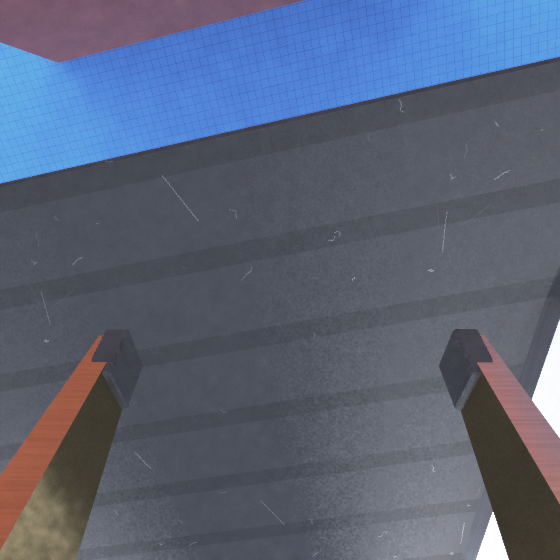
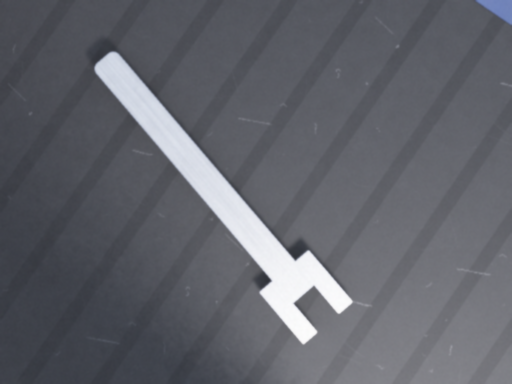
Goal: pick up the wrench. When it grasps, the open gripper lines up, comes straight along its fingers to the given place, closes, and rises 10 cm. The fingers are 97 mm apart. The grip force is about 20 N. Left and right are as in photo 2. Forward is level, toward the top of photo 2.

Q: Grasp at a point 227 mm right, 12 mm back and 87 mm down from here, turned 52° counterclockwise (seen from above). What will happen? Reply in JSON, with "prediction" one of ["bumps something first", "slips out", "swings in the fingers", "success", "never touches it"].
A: {"prediction": "bumps something first"}
